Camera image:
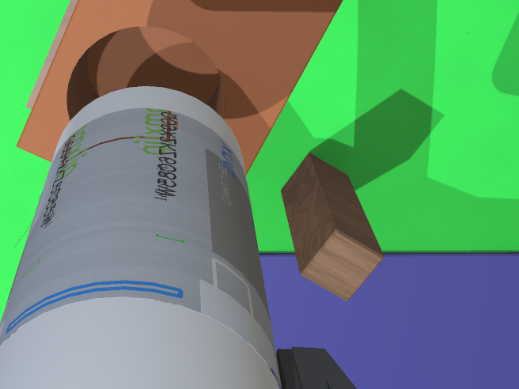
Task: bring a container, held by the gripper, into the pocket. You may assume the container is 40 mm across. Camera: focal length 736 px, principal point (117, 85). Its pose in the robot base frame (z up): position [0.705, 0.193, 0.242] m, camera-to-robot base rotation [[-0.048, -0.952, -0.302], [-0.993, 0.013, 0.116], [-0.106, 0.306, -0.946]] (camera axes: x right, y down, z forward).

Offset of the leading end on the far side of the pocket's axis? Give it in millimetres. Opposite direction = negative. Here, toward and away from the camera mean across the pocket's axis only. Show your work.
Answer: Leading end at (148, 168), pocket at (145, 103)
Gap along the axis ≈ 36.4 mm
Pushed straight in, it lands at (157, 110)
Its miss has a component of 4.4 px away from the camera
Scale that way ≈ 3.62 px/mm
Offset = 4.4 / 3.62 = 1.2 mm
=> 1.2
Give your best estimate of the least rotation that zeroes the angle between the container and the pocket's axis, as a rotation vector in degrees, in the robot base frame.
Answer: [-2, 5, 0]
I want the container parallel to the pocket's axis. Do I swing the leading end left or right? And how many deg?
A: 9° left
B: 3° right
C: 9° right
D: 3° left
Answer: B
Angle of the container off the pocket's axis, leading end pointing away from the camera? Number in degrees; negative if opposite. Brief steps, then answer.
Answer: If it were straight, the container would be seen about 25° from end-on
It's seen about 30° from end-on
Its rear end leans 30 - 25 = 5° away from the camera, so its leading end points toward the camera
=> -5
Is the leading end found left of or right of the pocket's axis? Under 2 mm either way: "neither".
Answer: Right
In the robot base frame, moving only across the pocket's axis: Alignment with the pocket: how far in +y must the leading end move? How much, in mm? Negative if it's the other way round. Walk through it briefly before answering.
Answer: Move right ≈ -3.5 mm, along [-0.21, -0.98, 0.00]
Move away from the camera ≈ -1.2 mm, along [-0.98, 0.21, 0.00]
y: -3.5 × -0.98 + -1.2 × 0.21 = 3.2 mm
=> 3.2
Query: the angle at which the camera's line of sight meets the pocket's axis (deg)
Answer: 20
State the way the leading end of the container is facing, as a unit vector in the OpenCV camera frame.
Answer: [0.07, -0.39, 0.92]
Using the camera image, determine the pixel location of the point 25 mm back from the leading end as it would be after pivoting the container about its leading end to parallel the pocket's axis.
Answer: (139, 225)
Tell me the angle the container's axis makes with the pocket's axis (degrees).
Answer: 6
